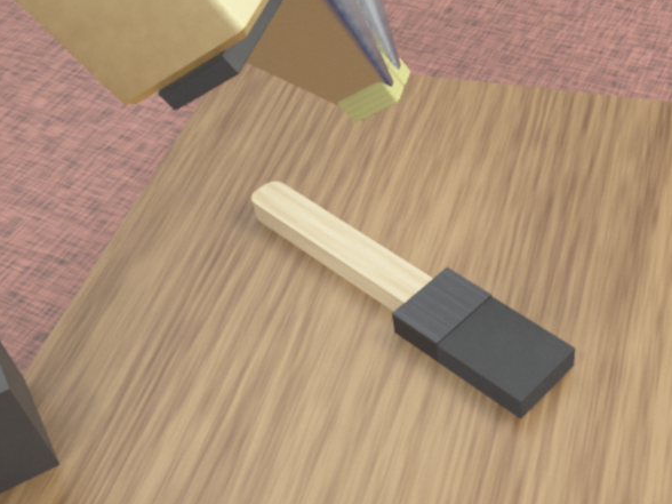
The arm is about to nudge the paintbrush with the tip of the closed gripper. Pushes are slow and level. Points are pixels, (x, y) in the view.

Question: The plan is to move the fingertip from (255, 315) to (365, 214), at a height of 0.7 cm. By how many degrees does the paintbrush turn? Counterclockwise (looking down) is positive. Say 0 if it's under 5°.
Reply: -24
